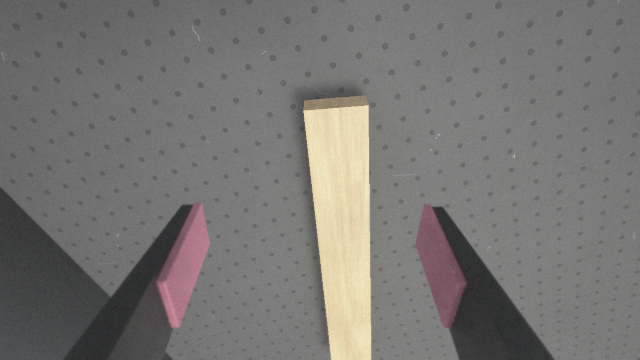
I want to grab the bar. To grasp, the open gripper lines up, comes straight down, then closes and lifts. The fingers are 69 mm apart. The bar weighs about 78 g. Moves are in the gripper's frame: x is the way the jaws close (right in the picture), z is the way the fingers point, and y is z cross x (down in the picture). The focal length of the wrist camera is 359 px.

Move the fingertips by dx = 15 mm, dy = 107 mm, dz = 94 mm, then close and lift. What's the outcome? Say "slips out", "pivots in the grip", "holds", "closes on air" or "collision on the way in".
holds
